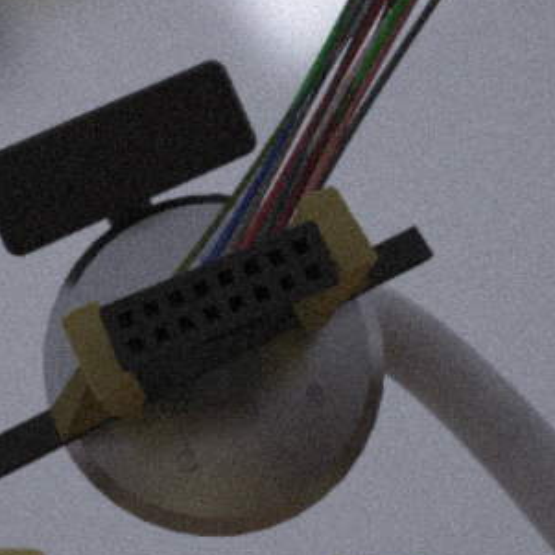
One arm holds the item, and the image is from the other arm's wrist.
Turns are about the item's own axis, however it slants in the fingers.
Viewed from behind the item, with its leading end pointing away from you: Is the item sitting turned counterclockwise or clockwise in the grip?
Counterclockwise
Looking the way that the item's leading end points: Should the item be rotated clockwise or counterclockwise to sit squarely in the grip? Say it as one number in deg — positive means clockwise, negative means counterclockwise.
4
